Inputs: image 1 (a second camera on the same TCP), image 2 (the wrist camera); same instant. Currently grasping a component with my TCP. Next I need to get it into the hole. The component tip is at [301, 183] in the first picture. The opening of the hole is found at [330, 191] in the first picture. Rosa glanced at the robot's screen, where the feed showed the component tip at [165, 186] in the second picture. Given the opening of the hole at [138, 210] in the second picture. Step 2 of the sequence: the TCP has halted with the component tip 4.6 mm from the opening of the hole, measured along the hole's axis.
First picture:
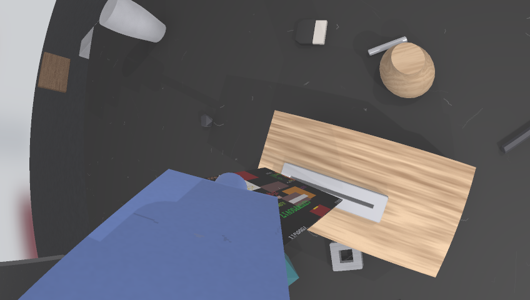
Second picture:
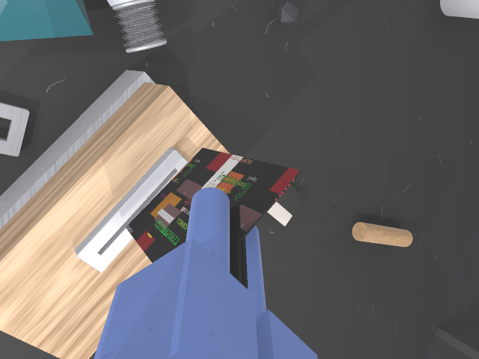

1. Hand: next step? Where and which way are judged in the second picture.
Swing the component's tail end 4° to the right and 6° toward the bottom of the picture, pivoting on its tip. Turn it 2° anticlockwise, as seen from its tail end. Move the component 13 mm to the left and 12 mm toward the bottom of the picture. Then guide it straight in.
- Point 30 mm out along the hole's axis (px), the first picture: [315, 196]
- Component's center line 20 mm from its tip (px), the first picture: [287, 188]
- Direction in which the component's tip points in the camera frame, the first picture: [0.52, -0.04, 0.85]
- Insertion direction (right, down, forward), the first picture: [0.47, 0.08, 0.88]
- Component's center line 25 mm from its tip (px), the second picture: [181, 196]
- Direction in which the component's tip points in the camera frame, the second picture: [-0.44, -0.15, 0.88]
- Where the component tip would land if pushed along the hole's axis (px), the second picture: [162, 184]
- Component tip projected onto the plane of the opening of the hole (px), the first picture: [304, 182]
